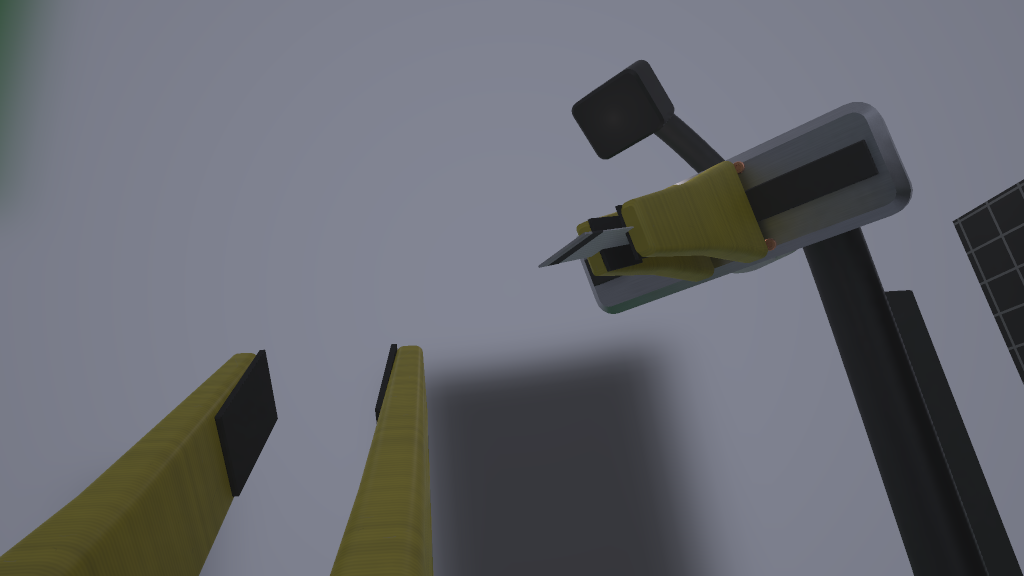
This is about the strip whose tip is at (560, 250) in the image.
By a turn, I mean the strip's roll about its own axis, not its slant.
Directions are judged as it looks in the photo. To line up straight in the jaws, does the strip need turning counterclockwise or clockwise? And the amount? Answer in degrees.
clockwise, 10 degrees

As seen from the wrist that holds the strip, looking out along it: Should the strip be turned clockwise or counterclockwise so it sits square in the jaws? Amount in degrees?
counterclockwise, 10 degrees

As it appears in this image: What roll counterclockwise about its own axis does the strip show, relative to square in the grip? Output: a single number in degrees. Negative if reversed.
10
